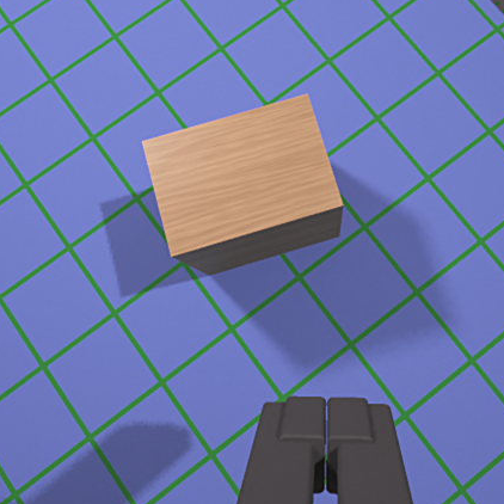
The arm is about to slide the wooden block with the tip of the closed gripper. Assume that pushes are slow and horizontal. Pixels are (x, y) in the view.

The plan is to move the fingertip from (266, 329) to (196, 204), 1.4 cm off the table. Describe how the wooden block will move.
It slides, and turns clockwise by about 50° (seen from above).
